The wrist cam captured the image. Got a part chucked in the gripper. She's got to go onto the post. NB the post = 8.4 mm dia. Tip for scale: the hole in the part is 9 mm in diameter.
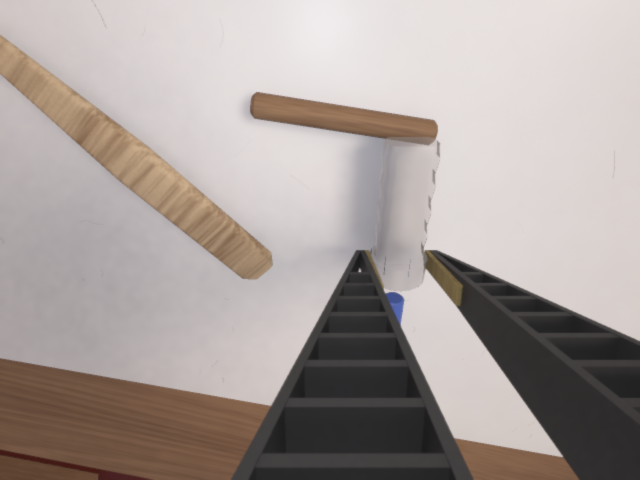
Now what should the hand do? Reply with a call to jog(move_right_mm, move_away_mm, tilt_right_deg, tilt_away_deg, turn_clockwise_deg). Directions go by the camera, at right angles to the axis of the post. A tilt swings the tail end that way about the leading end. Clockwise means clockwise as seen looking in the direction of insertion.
jog(0.2, -0.1, 0, 0, 0)
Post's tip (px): [393, 297]
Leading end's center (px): [395, 274]
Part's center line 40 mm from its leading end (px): [408, 171]
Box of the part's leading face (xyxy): [368, 259, 423, 291]
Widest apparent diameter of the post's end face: 18 px
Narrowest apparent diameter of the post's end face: 11 px
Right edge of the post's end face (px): [402, 298]
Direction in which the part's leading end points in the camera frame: [0.00, 0.86, 0.51]
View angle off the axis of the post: 51.9 degrees
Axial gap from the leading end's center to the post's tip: 10.7 mm
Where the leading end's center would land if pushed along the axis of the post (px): [393, 297]
